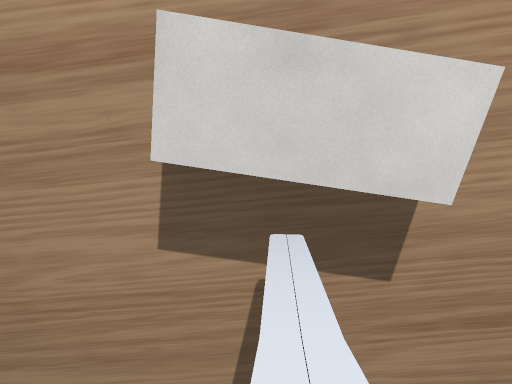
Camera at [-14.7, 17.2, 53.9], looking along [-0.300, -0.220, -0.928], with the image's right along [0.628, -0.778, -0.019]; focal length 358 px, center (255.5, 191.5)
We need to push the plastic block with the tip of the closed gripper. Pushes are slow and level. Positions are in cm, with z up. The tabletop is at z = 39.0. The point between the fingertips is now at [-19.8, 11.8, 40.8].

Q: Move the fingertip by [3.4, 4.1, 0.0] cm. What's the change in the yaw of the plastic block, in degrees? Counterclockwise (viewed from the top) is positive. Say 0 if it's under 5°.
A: -23
